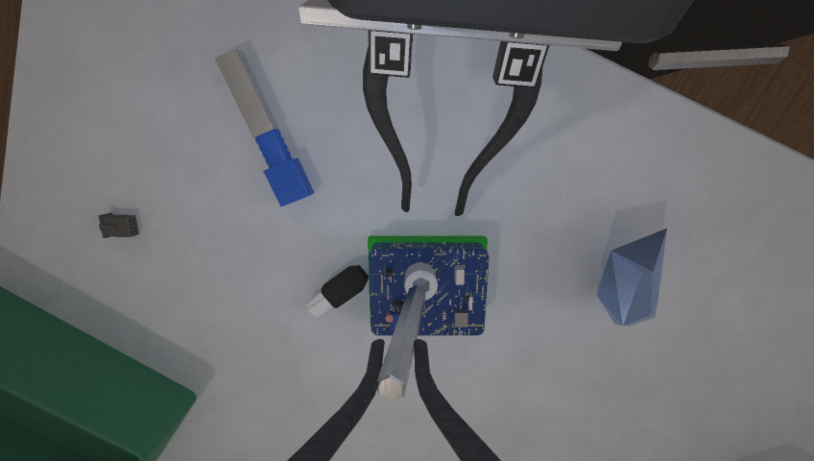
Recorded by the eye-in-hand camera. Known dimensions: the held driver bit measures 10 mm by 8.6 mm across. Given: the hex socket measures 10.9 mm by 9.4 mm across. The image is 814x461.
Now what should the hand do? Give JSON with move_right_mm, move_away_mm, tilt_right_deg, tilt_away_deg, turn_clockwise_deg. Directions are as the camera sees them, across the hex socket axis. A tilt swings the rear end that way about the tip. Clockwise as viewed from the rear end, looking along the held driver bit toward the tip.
{"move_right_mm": 2.3, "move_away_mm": 2.5, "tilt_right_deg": 9, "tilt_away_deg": 1, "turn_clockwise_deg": 0}
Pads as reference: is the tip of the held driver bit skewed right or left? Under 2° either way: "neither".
Right
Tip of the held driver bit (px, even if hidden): (417, 292)
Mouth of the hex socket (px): (421, 286)
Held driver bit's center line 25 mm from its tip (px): (410, 316)
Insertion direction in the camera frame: [0.00, -0.25, 0.97]
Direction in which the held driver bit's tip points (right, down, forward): [0.15, -0.25, 0.96]
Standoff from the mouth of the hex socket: 13.7 mm
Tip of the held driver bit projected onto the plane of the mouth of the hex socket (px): (416, 282)
